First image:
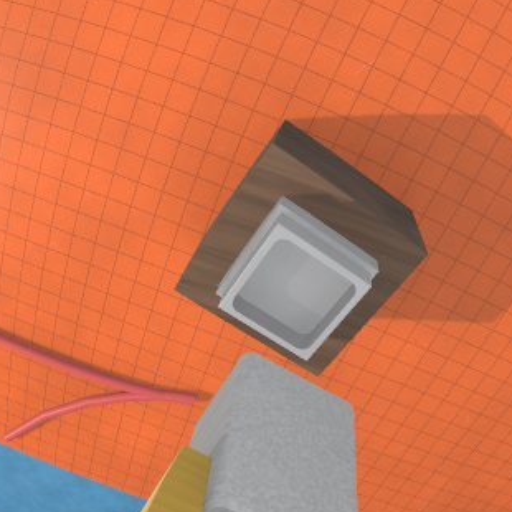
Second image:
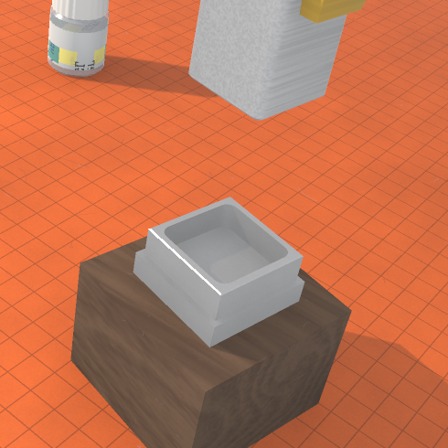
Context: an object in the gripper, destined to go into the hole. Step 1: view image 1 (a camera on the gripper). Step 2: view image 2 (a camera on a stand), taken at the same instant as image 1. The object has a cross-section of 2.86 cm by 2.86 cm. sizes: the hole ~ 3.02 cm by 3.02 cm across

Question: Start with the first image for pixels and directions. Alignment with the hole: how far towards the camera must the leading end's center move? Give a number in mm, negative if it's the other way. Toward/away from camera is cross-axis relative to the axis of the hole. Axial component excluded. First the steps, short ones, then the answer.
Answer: The first image: leading end at (272, 418), hole at (293, 297)
The second image: leading end at (256, 85), hole at (226, 241)
Let g be the gap along the axis, d the offset away from the first image's camera, and s the offset to the right in the first image
s ≈ -1.0 mm
In the first image it looks 28.3 mm out along the axis: 0.47 g + 0.88 d + 0.01 s = 28.3
In the second image it looks 43.8 mm out along the axis: 0.78 g - 0.61 d - 0.15 s = 43.8
Solving: g = 57.2 mm, d = 1.6 mm
Answer: 1.6
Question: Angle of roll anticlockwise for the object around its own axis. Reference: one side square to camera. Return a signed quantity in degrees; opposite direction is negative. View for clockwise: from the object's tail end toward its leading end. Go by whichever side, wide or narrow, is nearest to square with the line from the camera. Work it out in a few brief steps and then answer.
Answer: Across its leading end, its midline runs from (221, 392) to (320, 442)
Square to the camera, that would run from (215, 409) to (329, 426)
So it's rolled about 24° clockwise
Answer: -24
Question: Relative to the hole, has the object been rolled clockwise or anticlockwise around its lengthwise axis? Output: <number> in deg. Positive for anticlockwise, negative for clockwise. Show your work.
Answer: Across its leading end, its midline runs from (221, 392) to (320, 442)
Matched to the hole, that would run from (222, 390) to (319, 443)
So it's rolled about 3° anticlockwise
Answer: 3
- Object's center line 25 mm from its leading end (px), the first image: (261, 498)
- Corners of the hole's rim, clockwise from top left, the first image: (280, 234), (360, 288), (304, 353), (228, 306)
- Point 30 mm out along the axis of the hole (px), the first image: (285, 348)
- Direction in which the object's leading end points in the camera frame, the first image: [0.00, -0.57, 0.82]
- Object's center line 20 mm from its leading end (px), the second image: (271, 19)
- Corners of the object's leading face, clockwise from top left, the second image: (188, 75), (255, 54), (323, 96), (257, 121)
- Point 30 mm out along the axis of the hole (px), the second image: (243, 164)
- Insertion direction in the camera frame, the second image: [-0.14, 0.79, 0.60]
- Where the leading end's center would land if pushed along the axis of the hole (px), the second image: (221, 243)
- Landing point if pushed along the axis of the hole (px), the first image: (289, 301)
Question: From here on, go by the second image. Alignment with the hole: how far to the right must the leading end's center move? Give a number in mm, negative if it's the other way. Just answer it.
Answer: 1.3
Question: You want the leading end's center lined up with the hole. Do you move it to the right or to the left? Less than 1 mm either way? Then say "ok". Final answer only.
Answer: Right
